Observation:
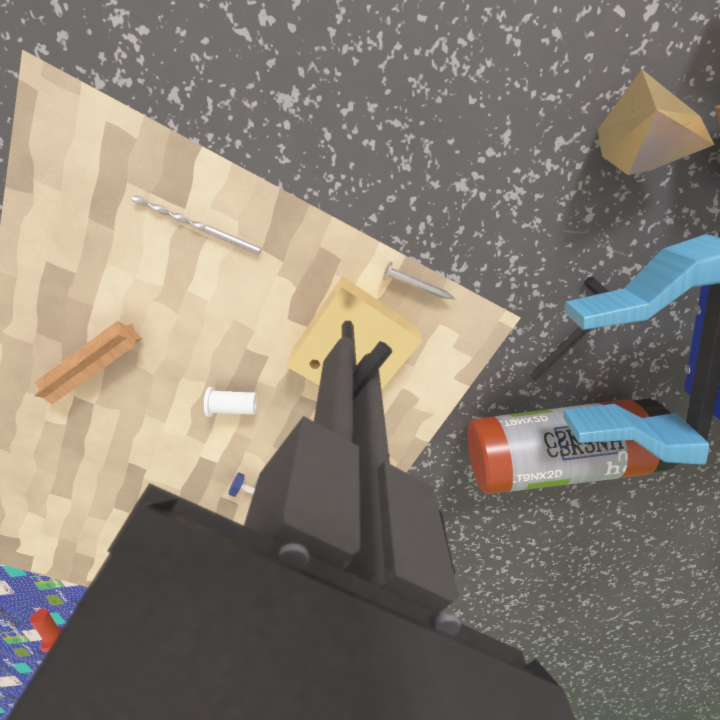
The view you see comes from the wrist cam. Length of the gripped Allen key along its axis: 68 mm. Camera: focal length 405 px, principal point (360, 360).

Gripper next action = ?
Shift the gripped Allen key 15.8 mm left and 33.2 mm farther from the camera. Then push it straight in.
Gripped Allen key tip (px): (347, 325)
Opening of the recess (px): (314, 364)
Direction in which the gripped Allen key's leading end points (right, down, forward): [-0.04, -0.46, 0.89]
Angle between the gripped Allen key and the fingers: 2°
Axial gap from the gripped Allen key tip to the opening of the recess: 16.0 mm
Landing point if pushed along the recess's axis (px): (347, 314)
